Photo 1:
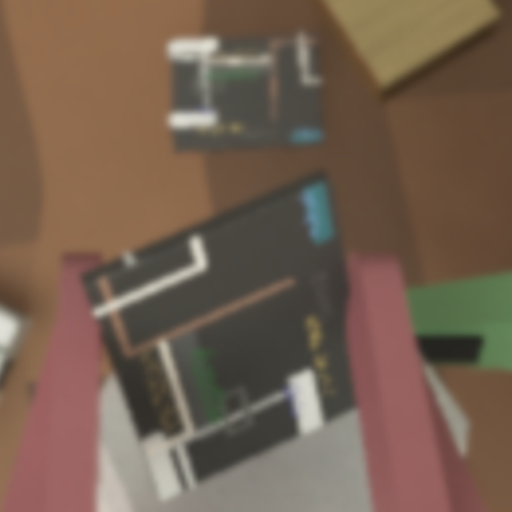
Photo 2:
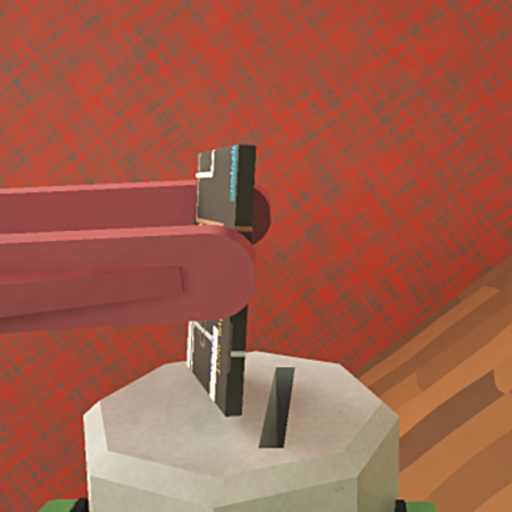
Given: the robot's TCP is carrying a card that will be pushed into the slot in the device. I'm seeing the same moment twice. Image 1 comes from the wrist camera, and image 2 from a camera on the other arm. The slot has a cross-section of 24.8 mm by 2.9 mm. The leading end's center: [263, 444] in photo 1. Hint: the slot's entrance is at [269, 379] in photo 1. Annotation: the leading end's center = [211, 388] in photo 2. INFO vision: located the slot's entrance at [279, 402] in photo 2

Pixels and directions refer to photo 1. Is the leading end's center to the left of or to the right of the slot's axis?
left

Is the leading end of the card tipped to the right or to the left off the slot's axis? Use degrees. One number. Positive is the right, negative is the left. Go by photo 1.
8

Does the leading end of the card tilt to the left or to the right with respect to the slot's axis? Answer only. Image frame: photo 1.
right

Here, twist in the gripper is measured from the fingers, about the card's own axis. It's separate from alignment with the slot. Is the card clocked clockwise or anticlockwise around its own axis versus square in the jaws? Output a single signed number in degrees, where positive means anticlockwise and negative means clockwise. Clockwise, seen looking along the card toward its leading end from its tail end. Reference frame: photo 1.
20

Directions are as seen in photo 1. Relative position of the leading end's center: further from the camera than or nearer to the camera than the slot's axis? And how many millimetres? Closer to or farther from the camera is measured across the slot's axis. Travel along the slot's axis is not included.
9.2 mm nearer

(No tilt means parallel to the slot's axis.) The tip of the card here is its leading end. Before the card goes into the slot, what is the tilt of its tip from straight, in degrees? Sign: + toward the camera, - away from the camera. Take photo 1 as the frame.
+3°

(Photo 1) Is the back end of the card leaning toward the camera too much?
No

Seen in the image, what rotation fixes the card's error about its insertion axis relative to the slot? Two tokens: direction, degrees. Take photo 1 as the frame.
clockwise 22
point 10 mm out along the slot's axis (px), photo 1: [267, 322]
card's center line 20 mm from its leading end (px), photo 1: [229, 316]
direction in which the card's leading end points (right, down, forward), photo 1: [0.22, 0.76, 0.61]
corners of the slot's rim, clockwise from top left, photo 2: [275, 367], [295, 367], [283, 448], [258, 448]
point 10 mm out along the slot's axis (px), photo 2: [278, 329]
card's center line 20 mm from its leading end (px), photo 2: [218, 239]
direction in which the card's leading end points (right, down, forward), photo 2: [-0.06, 1.00, 0.02]
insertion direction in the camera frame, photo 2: [0.01, 0.99, 0.15]
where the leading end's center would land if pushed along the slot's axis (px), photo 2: [211, 398]
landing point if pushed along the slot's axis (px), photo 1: [263, 452]

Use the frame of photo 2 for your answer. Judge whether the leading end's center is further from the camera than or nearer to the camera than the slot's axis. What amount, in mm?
2.4 mm further

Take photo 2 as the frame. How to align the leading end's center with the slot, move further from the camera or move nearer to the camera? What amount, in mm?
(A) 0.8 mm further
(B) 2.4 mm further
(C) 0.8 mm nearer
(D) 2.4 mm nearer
D
